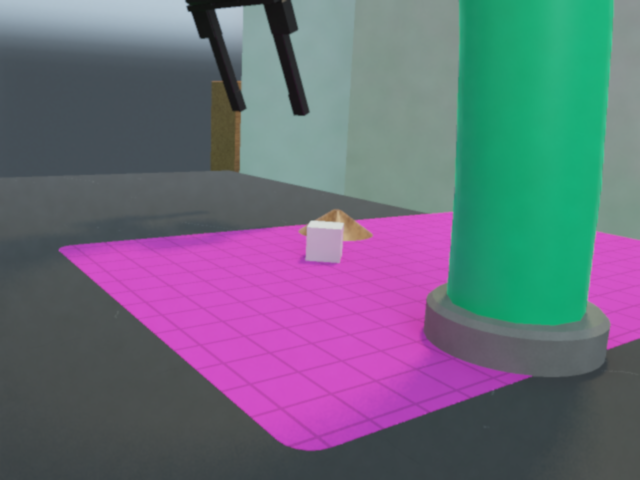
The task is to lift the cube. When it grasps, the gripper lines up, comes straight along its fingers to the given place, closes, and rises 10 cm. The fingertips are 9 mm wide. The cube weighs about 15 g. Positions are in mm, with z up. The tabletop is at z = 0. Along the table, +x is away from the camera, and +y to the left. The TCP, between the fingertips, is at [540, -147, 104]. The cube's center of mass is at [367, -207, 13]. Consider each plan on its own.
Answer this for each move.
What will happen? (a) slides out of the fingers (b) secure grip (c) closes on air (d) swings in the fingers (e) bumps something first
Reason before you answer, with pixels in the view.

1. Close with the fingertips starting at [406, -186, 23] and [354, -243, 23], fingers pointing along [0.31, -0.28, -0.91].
Open fingertips: [300, 218] and [375, 234]
Their height above the table: 23 mm
Way in: clear.
The fingers overlap it by 5 mm from their tips.
They meet a corner or a slope.
That's too steep for friction to hold.
Answer: a

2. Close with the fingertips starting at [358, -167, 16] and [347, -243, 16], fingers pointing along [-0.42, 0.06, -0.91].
Open fingertips: [271, 237] and [375, 245]
Their height above the table: 16 mm
Way in: clear.
The fingers overlap it by 13 mm from their tips.
Width at the pads: 25 mm
Once gripped, the pads press on it head-on.
Weight: about 15 g
Center of mass: [325, 241]
The pads can hold that.
Answer: b

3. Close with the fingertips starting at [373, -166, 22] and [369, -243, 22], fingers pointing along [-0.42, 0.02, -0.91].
Open fingertips: [273, 225] and [373, 231]
Their height above the table: 22 mm
Way in: clear.
The fingers overlap it by 6 mm from their tips.
Width at the pads: 25 mm
Once gripped, the pads press on it head-on.
Weight: about 15 g
Center of mass: [325, 241]
The pads can hold that.
Answer: b

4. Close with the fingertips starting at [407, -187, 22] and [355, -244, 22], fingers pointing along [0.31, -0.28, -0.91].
Open fingertips: [300, 218] and [376, 235]
Their height above the table: 22 mm
Way in: clear.
The fingers overlap it by 6 mm from their tips.
They meet a corner or a slope.
That's too steep for friction to hold.
Answer: a

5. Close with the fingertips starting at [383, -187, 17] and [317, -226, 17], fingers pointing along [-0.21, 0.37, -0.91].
Open fingertips: [300, 229] and [354, 251]
Their height above the table: 17 mm
Way in: clear.
The fingers overlap it by 11 mm from their tips.
Width at the pads: 30 mm
Once gripped, the pads press on it about 15° from head-on.
Weight: about 15 g
Center of mass: [325, 241]
The pads can hold that.
Answer: b

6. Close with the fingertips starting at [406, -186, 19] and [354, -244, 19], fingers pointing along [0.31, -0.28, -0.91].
Open fingertips: [300, 222] and [375, 239]
Their height above the table: 19 mm
Way in: clear.
The fingers overlap it by 9 mm from their tips.
They meet a corner or a slope.
That's too steep for friction to hold.
Answer: a

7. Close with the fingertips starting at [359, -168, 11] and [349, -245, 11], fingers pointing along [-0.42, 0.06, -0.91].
Open fingertips: [274, 243] and [377, 251]
Their height above the table: 11 mm
Way in: clear.
The fingers overlap it by 18 mm from their tips.
Width at the pads: 25 mm
Once gripped, the pads press on it head-on.
Weight: about 15 g
Center of mass: [325, 241]
The pads can hold that.
Answer: b

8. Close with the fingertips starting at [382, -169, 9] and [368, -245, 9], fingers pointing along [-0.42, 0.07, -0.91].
Open fingertips: [277, 239] and [375, 247]
Their height above the table: 9 mm
Way in: clear.
The fingers overlap it by 17 mm from their tips.
Width at the pads: 25 mm
Once gripped, the pads press on it head-on.
Weight: about 15 g
Center of mass: [325, 241]
The pads can hold that.
Answer: b
